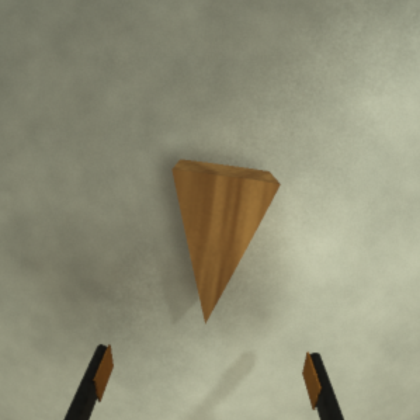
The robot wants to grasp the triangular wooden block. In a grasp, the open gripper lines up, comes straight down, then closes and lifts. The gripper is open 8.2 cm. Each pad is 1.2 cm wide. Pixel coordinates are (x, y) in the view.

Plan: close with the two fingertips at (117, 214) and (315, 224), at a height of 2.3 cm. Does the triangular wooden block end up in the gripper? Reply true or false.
true
